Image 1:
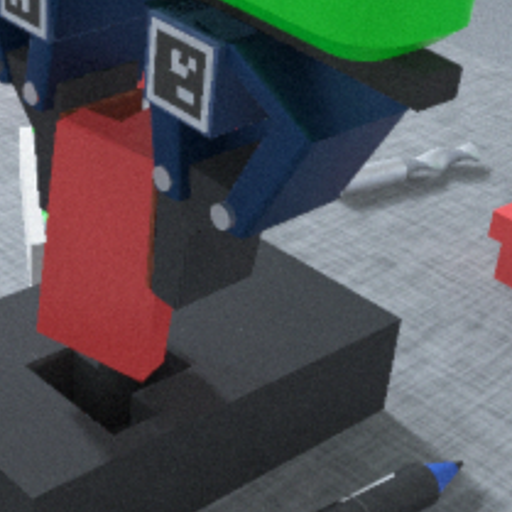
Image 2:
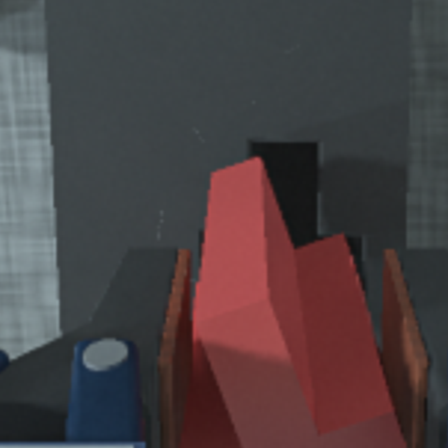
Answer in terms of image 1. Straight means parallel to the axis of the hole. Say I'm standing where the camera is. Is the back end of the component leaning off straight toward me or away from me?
Toward

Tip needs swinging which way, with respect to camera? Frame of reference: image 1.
Toward the camera.

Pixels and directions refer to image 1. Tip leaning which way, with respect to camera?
Away from the camera.

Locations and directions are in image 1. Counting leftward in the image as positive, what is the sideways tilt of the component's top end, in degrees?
-5°

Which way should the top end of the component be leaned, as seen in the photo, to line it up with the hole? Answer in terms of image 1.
Left

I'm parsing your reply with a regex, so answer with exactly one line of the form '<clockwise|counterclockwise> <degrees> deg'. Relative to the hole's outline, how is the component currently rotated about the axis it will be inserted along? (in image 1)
counterclockwise 19 deg

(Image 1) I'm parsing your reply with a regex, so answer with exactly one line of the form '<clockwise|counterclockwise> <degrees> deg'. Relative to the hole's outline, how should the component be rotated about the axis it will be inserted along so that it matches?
clockwise 19 deg

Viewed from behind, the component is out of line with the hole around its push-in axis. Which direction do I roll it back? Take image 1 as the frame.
Clockwise

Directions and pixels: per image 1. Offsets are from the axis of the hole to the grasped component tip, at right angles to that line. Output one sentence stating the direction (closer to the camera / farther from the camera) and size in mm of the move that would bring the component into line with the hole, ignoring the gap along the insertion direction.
Move it 4 mm closer to the camera.

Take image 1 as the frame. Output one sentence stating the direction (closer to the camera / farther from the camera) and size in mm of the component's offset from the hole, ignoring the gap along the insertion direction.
The component is 4 mm farther from the camera.

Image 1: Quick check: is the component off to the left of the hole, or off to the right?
It's off to the left.

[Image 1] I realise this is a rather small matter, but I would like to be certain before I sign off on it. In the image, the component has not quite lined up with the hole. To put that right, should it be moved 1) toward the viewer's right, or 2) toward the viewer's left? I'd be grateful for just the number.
1
